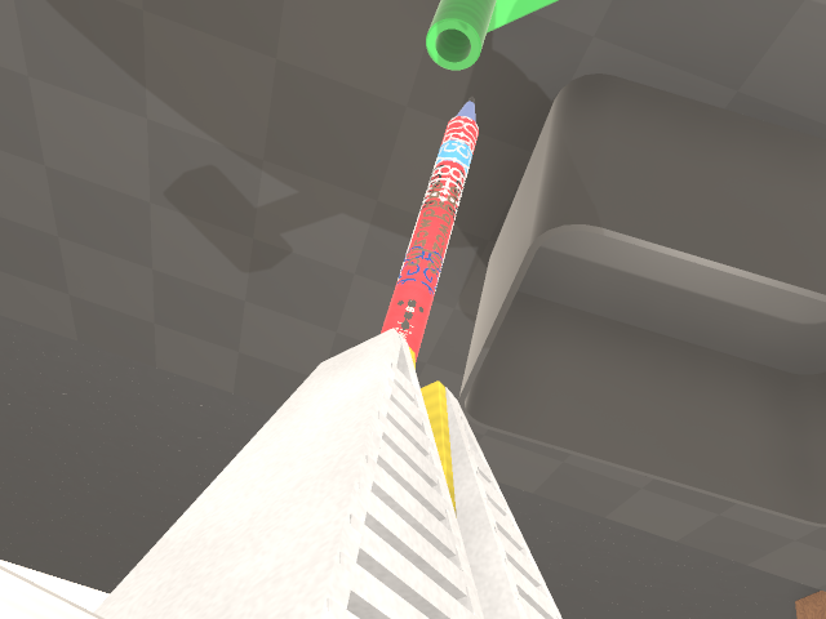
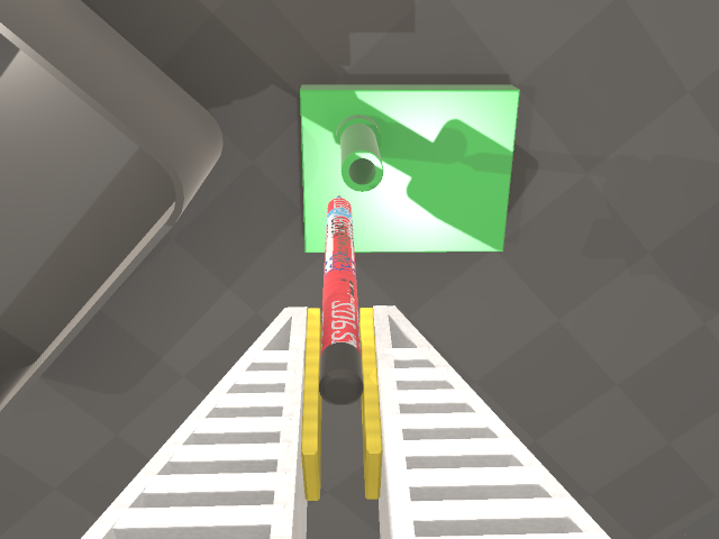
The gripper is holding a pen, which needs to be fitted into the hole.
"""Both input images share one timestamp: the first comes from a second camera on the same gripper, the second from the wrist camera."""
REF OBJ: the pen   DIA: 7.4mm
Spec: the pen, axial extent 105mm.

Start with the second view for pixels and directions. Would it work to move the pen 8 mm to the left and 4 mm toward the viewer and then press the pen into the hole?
No. That move goes the wrong way. Move the pen 8 mm to the right and 4 mm toward the viewer. Then guide it straight in.
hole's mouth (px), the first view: [453, 45]
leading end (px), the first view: [472, 97]
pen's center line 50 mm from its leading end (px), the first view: [429, 241]
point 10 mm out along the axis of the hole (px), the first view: [445, 67]
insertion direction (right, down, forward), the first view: [0.22, -0.75, 0.63]
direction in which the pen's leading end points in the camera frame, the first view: [0.22, -0.75, 0.63]
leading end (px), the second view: [339, 196]
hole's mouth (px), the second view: [362, 171]
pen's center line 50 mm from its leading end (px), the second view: [339, 259]
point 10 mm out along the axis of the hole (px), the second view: [363, 180]
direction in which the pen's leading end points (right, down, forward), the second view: [-0.03, -0.41, 0.91]
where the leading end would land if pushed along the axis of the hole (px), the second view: [339, 183]
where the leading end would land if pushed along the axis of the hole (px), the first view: [481, 65]
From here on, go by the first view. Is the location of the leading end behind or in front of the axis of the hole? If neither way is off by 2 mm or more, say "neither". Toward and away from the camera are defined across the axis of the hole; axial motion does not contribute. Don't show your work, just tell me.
behind
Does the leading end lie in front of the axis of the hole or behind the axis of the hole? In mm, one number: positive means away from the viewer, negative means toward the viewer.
3
